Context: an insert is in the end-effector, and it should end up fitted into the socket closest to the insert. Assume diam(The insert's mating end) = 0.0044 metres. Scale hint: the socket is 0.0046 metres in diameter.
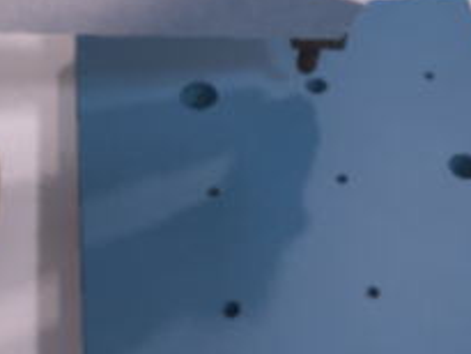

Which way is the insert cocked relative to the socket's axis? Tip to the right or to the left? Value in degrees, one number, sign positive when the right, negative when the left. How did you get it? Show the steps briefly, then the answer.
Tip at [305, 69]
10 mm back along its center line: [313, 32]
If it were straight, that would be at [309, 33]
The difference has a component of 3.7 px to the right
At about 5.04 px/mm, that's 3.7 / 5.04 = 0.7 mm
Its rear end leans asin(0.7 / 10) = 4° that way, so its tip points to the left
Answer: -4

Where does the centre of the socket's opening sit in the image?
[316, 85]

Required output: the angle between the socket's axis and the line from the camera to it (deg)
44

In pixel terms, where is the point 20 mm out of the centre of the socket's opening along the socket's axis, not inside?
[324, 14]

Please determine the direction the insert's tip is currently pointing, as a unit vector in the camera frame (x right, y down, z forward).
[-0.13, 0.78, 0.61]

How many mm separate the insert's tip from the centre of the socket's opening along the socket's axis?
5.6 mm

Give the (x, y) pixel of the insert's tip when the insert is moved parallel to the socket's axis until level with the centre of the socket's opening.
[303, 88]

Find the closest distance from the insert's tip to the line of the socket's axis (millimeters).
2.8
